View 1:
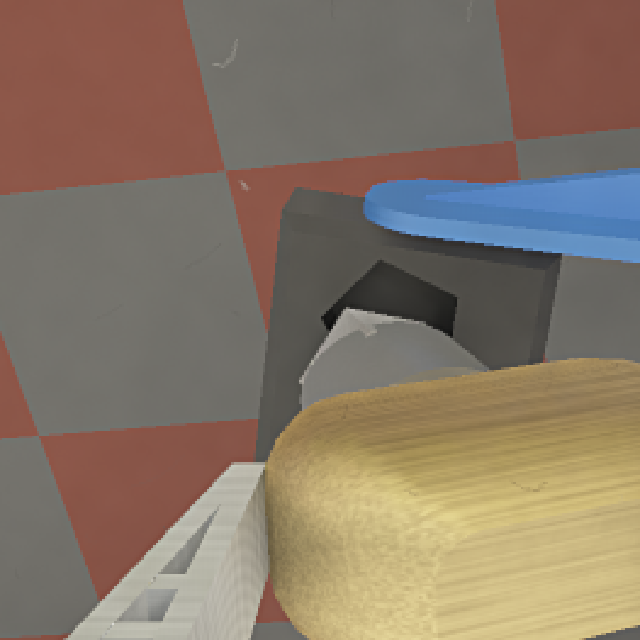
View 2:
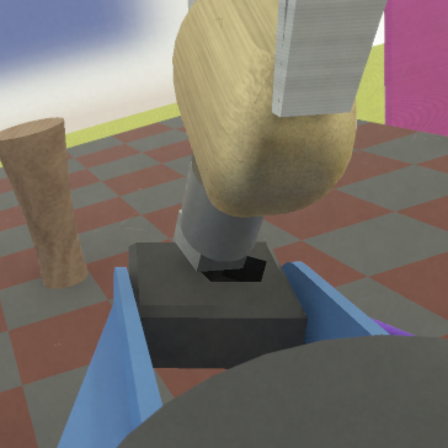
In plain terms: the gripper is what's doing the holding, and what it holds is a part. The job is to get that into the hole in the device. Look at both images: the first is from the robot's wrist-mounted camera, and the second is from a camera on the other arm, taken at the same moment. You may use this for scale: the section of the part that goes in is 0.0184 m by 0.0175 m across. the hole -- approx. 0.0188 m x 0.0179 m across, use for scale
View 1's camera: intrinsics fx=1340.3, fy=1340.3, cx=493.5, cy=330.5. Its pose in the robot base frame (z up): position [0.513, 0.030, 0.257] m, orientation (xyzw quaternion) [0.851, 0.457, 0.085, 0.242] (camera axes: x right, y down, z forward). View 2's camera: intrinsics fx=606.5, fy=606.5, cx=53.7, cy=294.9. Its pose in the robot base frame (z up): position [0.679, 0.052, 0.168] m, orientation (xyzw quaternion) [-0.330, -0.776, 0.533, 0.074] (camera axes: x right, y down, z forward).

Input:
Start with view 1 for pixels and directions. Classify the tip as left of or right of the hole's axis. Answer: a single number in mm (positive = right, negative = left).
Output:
-2.1
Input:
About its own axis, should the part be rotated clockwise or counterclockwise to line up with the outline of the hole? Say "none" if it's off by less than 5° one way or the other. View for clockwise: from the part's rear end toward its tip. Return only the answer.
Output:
Clockwise
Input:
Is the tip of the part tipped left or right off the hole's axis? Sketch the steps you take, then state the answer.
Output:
Tip at [367, 368]
50 mm back along its center line: [525, 528]
If it were straight, that would be at [322, 548]
The difference has a component of 194.3 px right
At about 10.05 px/mm, that's 194.3 / 10.05 = 19.3 mm
Its rear end leans asin(19.3 / 50) = 23° that way, so its tip points left
So: Left
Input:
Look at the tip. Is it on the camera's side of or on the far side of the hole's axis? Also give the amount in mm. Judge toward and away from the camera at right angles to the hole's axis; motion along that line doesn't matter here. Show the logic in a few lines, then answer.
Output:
View 1: tip at [367, 368], hole at [393, 328]
View 2: tip at [211, 247], hole at [230, 266]
Let g be the gap along the axis, d the offset away from view 1's camera, and s the offset to the right in view 1
s ≈ -2.1 mm
In view 1 it looks 5.9 mm out along the axis: 0.33 g + 0.94 d + 0.02 s = 5.9
In view 2 it looks 4.4 mm out along the axis: 0.89 g - 0.05 d - 0.44 s = 4.4
Solving: g = 4.2 mm, d = 4.9 mm
So: Far side, 4.9 mm
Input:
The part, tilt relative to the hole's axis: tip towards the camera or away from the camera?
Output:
Away
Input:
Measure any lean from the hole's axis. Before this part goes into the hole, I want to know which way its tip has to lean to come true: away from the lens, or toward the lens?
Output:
Toward the lens
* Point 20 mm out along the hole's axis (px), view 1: [381, 382]
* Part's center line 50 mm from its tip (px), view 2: [261, 67]
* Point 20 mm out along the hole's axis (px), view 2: [238, 190]
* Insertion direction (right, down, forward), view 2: [0.05, 0.87, 0.49]
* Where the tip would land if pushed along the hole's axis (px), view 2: [210, 262]
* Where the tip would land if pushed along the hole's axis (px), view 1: [370, 357]
